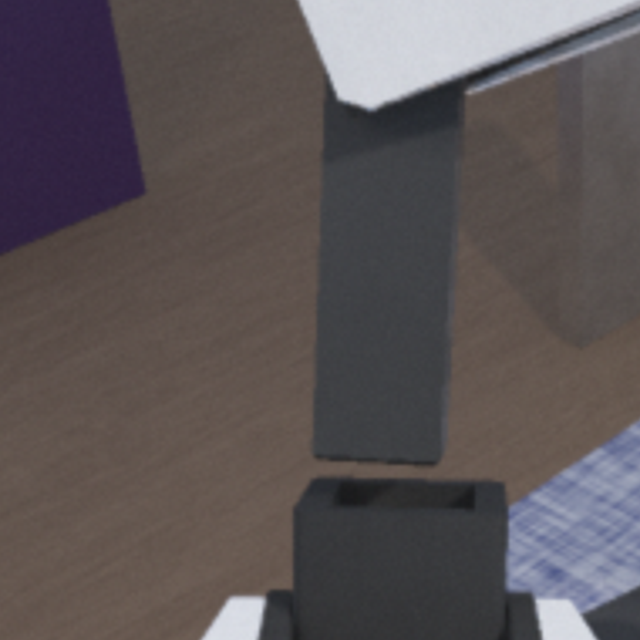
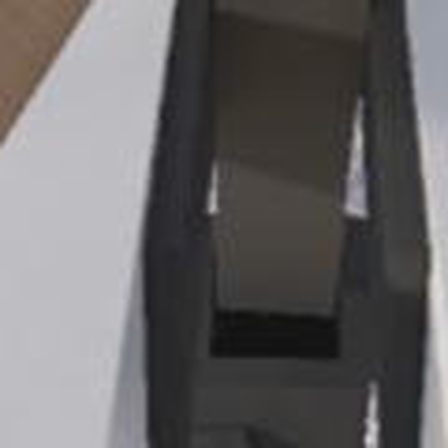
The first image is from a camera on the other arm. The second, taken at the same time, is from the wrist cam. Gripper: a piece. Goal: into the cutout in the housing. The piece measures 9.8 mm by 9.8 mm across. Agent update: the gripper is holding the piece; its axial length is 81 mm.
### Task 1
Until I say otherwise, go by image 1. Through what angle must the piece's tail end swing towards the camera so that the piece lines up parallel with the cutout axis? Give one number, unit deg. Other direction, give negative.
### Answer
1

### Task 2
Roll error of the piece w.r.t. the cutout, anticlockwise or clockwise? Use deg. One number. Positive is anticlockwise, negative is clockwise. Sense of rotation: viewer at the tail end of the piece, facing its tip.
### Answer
-2

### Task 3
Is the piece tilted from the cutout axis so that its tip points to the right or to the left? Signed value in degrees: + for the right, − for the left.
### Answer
-2

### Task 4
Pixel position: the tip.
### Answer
(381, 456)

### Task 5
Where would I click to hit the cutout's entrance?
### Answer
(404, 495)

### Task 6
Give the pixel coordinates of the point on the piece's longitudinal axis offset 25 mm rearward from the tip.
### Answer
(396, 129)

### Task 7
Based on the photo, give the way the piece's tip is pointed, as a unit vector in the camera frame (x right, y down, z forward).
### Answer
[-0.05, 0.98, 0.21]

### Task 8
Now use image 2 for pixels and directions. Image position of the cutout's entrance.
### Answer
(276, 297)

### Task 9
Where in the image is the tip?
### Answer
(278, 260)

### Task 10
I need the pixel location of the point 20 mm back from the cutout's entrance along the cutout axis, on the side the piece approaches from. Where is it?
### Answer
(277, 175)

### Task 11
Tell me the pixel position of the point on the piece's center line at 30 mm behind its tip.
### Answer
(288, 69)

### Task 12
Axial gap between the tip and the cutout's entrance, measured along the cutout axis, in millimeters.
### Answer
3.1 mm

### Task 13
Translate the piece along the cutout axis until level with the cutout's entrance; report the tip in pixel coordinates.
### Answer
(277, 277)

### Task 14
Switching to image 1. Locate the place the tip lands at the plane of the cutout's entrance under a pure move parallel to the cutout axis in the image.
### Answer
(381, 494)
